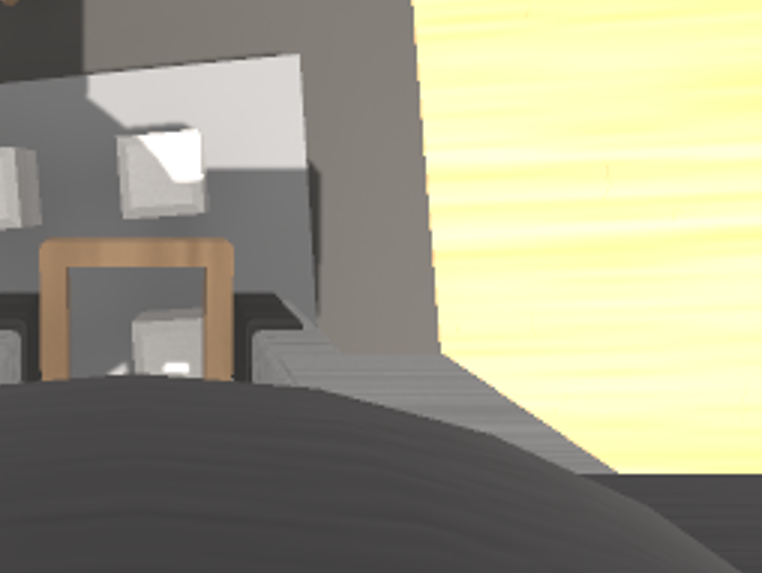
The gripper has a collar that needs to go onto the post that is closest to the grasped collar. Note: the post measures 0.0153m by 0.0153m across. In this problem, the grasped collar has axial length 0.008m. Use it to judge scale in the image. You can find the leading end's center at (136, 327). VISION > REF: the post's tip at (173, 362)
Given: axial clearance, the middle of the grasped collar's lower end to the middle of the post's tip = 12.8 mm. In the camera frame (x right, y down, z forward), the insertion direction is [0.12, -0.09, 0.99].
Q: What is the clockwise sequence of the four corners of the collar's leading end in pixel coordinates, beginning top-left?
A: (43, 236), (229, 236), (226, 415), (46, 415)
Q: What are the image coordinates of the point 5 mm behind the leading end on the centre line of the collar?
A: (136, 333)
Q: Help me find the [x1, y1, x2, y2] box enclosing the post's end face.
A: [141, 330, 206, 394]
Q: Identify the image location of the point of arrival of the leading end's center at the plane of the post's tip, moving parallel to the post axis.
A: (145, 317)
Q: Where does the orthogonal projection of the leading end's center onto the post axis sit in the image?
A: (167, 375)
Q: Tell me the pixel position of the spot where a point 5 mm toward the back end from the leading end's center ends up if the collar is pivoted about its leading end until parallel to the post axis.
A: (132, 331)
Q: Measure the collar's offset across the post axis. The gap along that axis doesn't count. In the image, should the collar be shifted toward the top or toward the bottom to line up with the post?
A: Toward the bottom
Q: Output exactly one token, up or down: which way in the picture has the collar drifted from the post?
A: up
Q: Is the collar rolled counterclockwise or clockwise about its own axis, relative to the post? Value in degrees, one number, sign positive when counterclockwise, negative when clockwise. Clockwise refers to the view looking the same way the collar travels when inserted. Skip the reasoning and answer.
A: -4.8
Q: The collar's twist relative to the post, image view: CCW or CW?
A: CW
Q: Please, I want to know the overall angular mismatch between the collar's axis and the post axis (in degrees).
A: 7.8
